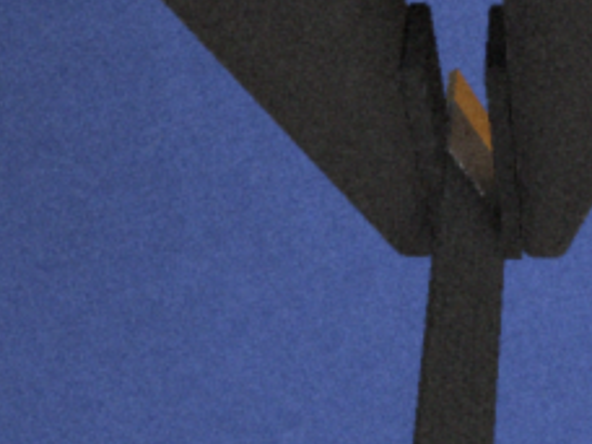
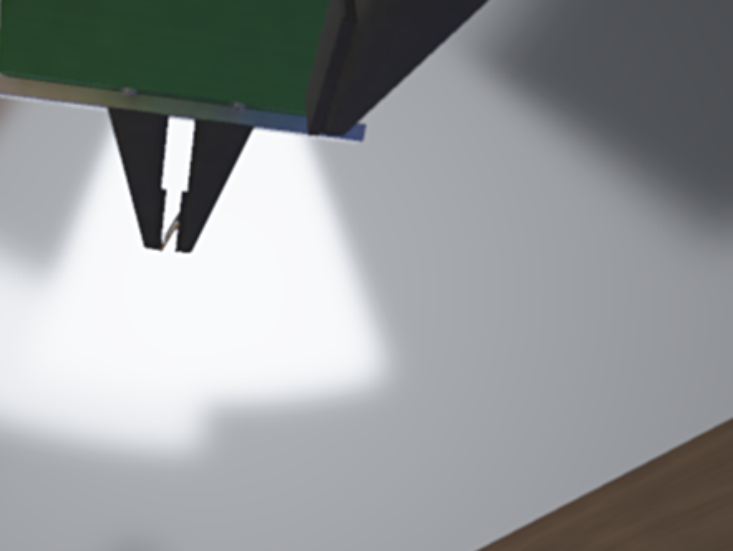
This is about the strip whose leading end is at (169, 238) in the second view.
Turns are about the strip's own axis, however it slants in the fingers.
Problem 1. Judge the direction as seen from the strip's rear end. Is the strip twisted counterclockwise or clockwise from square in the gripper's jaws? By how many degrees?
Counterclockwise, 25°
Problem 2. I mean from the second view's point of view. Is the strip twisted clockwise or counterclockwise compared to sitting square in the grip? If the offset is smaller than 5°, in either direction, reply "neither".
Clockwise
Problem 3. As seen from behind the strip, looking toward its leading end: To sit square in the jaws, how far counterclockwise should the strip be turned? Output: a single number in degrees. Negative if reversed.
-25
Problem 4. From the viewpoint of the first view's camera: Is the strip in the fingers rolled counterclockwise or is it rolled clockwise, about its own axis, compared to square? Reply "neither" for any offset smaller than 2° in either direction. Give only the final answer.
Counterclockwise
